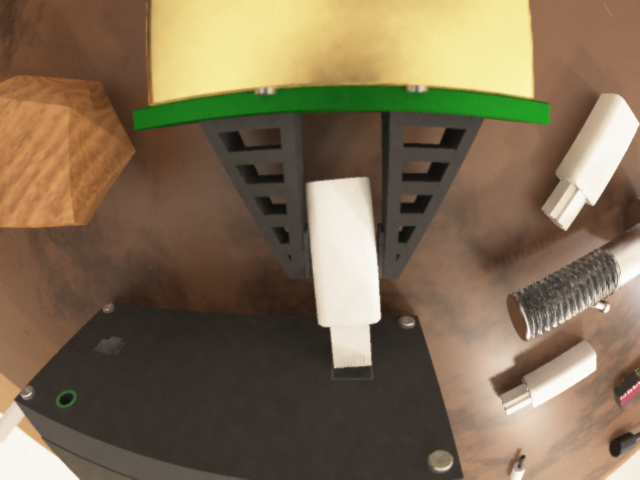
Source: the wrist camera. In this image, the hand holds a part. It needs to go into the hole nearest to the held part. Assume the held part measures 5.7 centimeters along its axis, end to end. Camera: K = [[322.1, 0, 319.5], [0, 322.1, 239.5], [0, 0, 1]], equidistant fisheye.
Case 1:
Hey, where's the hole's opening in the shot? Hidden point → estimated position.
(352, 370)
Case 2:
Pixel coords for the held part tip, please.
(352, 362)
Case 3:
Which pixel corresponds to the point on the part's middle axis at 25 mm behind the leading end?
(346, 287)
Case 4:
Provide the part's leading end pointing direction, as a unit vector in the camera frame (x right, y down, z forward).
[0.09, 0.99, 0.07]
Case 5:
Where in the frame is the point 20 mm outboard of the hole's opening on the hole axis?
(353, 321)
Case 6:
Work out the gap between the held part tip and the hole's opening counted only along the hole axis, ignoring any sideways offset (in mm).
3.0
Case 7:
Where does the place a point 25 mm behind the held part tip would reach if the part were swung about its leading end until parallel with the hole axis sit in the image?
(354, 297)
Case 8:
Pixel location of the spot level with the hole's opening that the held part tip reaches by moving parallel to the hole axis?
(352, 369)
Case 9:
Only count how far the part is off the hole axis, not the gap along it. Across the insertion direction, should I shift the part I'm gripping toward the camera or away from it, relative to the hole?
I should shift it toward the camera.
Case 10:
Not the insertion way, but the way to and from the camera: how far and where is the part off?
0.7 mm too far from the camera
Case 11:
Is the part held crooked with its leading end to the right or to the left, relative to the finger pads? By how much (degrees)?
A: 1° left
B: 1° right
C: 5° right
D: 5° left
C
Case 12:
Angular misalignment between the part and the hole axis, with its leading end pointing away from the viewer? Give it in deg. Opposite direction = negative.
-17
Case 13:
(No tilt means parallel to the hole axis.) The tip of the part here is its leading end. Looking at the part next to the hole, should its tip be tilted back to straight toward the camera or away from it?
Its tip should be tilted back away from the camera.
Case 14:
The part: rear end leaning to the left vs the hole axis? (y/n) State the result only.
yes
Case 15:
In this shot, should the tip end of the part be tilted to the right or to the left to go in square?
It should be tilted to the left.
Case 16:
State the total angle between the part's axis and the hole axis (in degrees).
18
